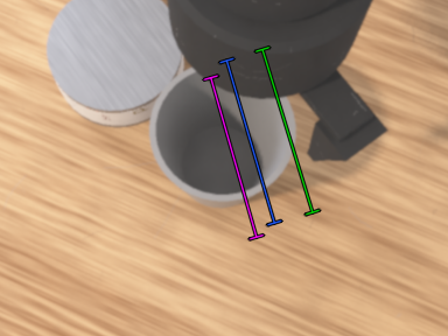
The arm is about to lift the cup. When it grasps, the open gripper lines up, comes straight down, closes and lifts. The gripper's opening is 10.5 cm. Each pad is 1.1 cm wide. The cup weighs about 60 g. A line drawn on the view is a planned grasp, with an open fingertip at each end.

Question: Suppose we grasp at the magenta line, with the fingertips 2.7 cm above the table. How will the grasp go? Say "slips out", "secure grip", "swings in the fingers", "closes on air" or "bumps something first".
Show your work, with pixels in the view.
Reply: Open fingertips: (210, 77) and (256, 237)
Way in: clear.
The fingers overlap it by 5.1 cm from their tips.
Width at the pads: 7.7 cm
Once gripped, the pads press on it head-on.
Weight: about 60 g
Center of mass: (221, 149), 0.7 cm horizontally from the middle of where it's gripped
The pads can hold that.
Answer: secure grip
